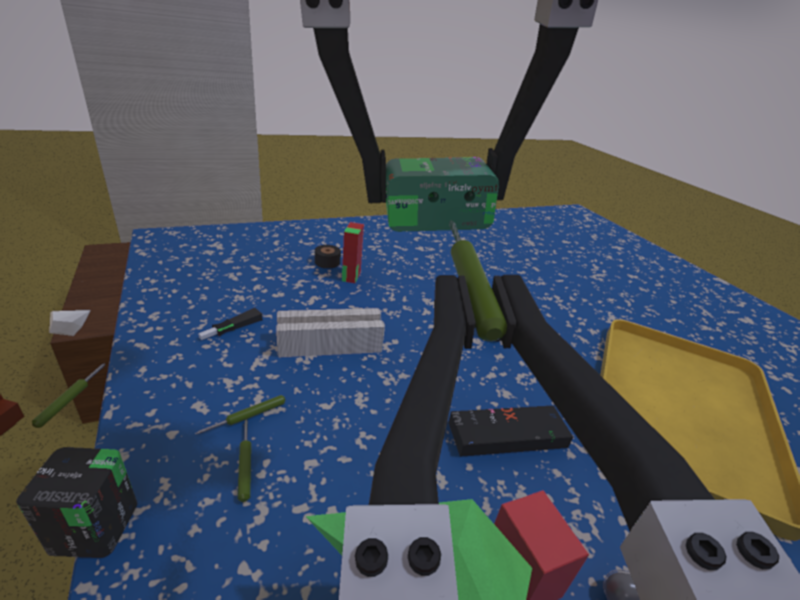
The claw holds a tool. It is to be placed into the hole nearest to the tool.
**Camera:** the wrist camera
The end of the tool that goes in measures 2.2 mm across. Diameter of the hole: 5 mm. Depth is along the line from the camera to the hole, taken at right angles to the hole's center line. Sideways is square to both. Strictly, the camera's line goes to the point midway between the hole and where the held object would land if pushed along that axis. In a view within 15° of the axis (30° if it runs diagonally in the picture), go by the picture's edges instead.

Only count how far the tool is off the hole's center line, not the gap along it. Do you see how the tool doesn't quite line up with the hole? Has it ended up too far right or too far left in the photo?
It's ended up too far right.
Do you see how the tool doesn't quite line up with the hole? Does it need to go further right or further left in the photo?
It needs to go further left.
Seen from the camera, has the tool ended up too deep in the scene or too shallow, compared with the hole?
Too deep
